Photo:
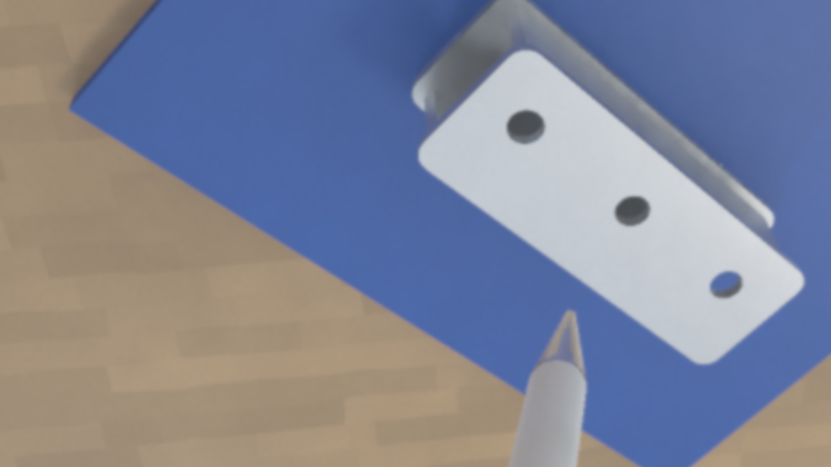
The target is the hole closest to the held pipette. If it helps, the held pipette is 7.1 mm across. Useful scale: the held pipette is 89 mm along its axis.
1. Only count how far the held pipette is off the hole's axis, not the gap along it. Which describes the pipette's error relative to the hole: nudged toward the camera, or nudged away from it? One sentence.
It's nudged toward the camera.
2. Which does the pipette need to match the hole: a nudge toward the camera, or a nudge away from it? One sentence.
It needs a nudge away from the camera.
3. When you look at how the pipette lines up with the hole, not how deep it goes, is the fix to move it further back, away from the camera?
Yes
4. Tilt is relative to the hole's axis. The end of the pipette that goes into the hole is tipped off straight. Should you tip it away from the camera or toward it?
toward
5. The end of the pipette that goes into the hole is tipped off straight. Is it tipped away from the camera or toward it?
away
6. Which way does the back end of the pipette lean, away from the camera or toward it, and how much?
Toward the camera, 20 degrees.
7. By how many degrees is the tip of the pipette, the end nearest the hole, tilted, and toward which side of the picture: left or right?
8° to the right
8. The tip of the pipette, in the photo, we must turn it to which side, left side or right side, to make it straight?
left
